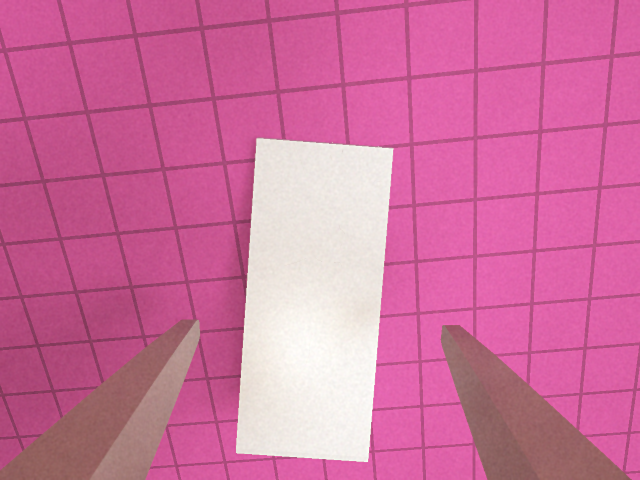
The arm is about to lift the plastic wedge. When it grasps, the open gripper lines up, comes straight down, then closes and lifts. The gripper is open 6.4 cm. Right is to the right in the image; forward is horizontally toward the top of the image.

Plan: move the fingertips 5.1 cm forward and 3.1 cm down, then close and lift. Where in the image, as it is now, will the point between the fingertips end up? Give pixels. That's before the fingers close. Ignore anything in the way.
(322, 120)

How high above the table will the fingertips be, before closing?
1.3 cm

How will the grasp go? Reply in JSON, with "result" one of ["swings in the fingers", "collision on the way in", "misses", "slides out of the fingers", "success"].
{"result": "misses"}
